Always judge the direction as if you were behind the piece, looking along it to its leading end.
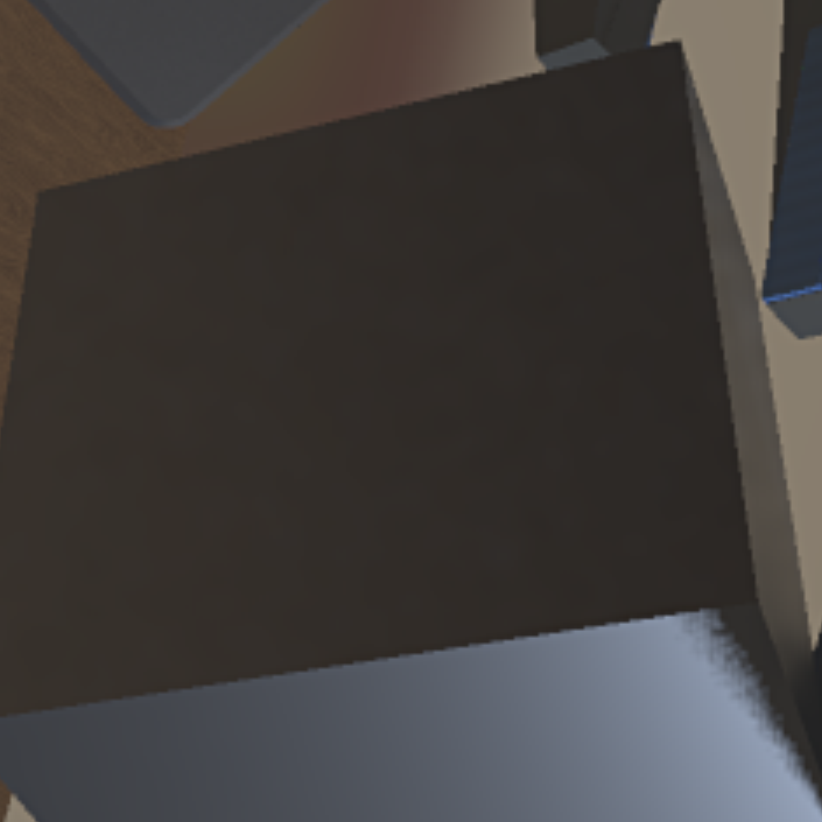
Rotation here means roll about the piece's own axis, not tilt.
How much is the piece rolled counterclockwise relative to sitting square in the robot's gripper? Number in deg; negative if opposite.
+22
